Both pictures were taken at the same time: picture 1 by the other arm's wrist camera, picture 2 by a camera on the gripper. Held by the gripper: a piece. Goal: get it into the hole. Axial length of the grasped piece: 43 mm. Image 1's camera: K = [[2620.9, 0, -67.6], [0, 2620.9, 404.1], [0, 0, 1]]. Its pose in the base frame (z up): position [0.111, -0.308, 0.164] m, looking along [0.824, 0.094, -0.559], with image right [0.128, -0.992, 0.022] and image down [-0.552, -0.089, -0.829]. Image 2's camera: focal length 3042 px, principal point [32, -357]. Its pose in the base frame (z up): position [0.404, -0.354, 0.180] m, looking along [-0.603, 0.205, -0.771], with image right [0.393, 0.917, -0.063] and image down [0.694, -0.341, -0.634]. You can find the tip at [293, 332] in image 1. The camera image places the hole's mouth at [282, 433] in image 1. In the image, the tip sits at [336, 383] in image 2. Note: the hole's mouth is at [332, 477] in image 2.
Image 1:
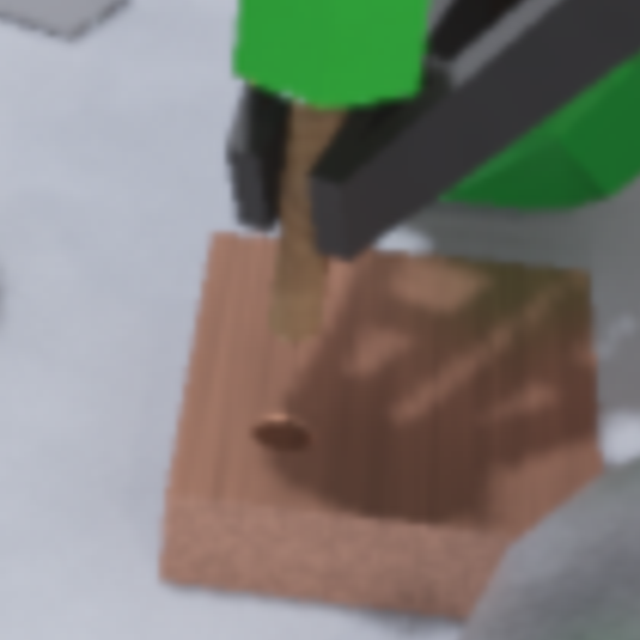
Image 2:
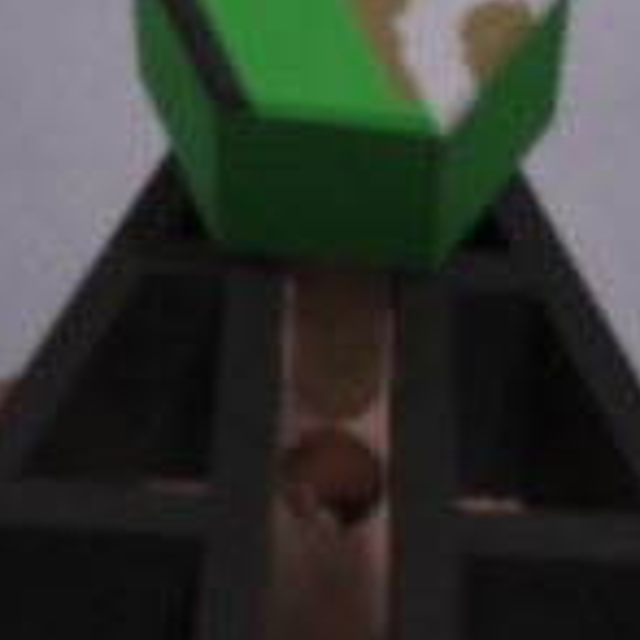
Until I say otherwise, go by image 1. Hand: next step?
It's lined up and straight, so guide it straight in.
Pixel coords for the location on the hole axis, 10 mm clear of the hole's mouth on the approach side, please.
[291, 352]
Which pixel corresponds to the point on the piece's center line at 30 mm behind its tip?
[325, 64]
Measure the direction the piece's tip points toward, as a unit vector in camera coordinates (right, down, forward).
[-0.02, 0.83, 0.56]
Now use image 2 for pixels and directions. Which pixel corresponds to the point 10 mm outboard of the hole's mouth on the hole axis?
[334, 402]
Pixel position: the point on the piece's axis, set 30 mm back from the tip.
[344, 102]
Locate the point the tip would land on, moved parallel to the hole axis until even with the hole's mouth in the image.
[333, 477]
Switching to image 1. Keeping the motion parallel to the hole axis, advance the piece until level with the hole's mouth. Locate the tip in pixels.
[281, 433]
